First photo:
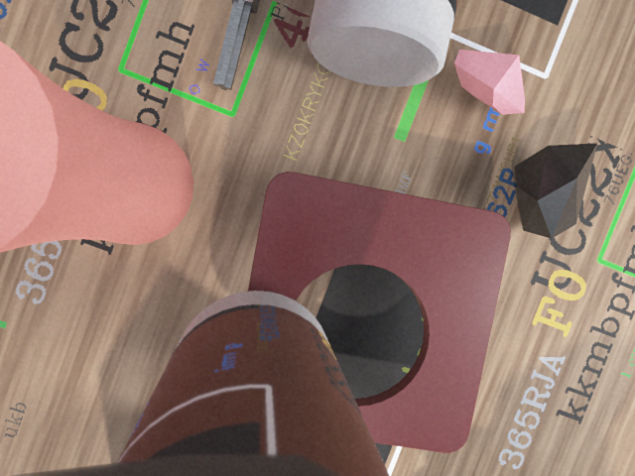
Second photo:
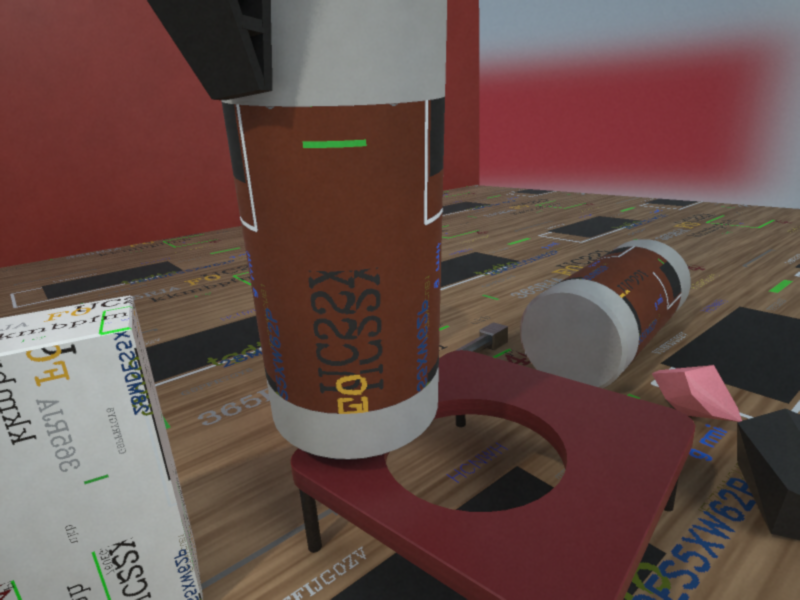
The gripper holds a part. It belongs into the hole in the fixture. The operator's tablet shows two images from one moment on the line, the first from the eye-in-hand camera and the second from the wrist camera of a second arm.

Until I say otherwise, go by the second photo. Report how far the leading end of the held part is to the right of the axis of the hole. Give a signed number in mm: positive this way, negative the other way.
-40
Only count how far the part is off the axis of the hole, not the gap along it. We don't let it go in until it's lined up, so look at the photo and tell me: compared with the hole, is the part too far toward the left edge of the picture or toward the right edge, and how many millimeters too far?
Toward the left edge, 40 mm
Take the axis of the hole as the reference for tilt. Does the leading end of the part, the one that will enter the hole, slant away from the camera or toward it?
away
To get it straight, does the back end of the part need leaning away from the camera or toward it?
Away from the camera
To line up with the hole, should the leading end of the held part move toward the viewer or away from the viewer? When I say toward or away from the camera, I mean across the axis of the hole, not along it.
toward
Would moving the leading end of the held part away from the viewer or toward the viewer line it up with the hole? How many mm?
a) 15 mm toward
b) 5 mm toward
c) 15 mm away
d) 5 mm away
a
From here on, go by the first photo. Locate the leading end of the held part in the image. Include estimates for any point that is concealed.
(254,363)
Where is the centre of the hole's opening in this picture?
(358,336)
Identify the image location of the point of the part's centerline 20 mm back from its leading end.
(254,389)
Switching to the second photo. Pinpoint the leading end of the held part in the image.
(356,403)
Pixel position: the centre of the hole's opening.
(473,445)
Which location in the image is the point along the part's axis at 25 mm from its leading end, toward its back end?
(352,343)
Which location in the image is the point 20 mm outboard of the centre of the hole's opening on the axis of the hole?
(472,393)
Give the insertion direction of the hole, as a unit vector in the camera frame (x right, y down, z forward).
[0.06, 0.94, 0.34]
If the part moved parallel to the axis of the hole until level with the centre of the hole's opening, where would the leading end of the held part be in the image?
(358,426)
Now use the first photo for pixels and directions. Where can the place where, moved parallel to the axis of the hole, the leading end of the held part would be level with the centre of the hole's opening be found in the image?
(257,354)
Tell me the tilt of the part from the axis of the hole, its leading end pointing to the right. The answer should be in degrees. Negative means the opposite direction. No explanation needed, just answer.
-5
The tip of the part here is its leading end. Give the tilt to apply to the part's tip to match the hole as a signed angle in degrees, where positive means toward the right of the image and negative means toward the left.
+5°
